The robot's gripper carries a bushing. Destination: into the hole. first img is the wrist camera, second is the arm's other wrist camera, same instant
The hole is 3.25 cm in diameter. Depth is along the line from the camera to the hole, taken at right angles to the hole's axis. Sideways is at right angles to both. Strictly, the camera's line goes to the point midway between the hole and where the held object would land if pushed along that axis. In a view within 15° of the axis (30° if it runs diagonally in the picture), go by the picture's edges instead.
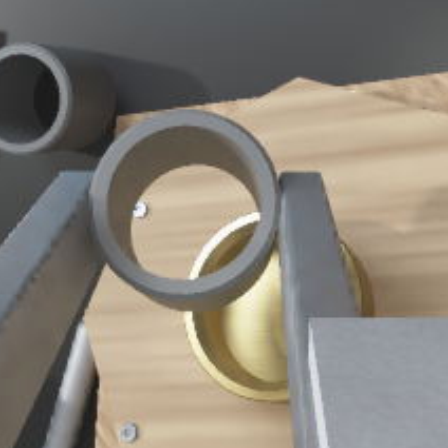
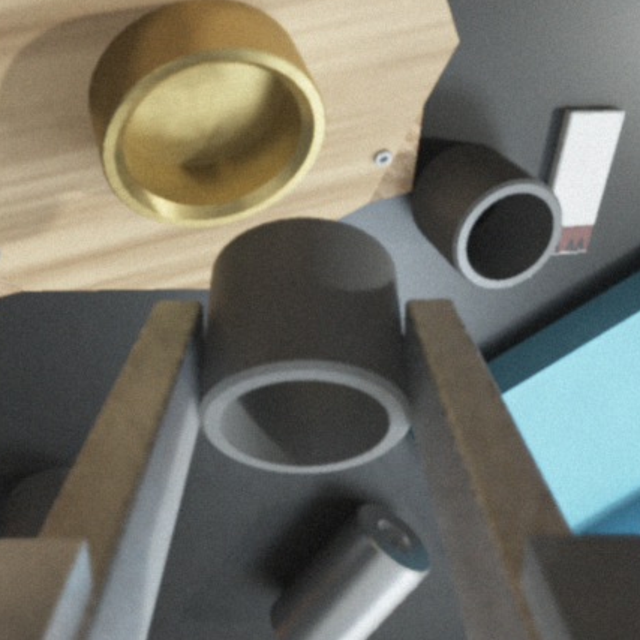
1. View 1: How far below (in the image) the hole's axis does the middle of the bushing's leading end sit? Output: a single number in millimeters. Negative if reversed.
-5.4
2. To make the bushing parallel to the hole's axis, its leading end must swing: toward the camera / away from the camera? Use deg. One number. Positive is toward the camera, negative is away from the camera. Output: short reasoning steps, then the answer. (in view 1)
Leading end at [195, 228]
20 mm back along its center line: [188, 209]
If it were straight, that would be at [154, 202]
The difference has a component of 29.7 px toward the camera
At about 5.06 px/mm, that's 29.7 / 5.06 = 5.9 mm
Its back end leans asin(5.9 / 20) = 17° that way, so its leading end points away from the camera
=> 17
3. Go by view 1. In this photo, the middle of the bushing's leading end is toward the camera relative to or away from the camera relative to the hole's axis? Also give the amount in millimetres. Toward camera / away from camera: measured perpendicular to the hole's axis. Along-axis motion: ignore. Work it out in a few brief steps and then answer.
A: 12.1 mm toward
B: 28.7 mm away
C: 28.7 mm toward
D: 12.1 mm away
View 1: leading end at [195, 228], hole at [270, 300]
View 2: leading end at [303, 283], hole at [218, 148]
Let g be the gap along the axis, d the offset away from view 1's camera, and s the offset downward in view 1
s ≈ -5.4 mm
In view 1 it looks 19.2 mm out along the axis: 0.31 g + 0.95 d + 0.05 s = 19.2
In view 2 it looks 26.3 mm out along the axis: 0.69 g + 0.46 d - 0.55 s = 26.3
Solving: g = 25.8 mm, d = 12.1 mm
=> D
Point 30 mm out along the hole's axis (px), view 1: [224, 277]
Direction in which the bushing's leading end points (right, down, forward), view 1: [0.00, 0.36, 0.93]
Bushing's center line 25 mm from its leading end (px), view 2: [304, 407]
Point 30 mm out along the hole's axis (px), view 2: [265, 276]
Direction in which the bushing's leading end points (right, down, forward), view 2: [-0.01, -0.78, 0.63]
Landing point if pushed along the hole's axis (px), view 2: [262, 181]
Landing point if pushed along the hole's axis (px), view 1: [236, 253]
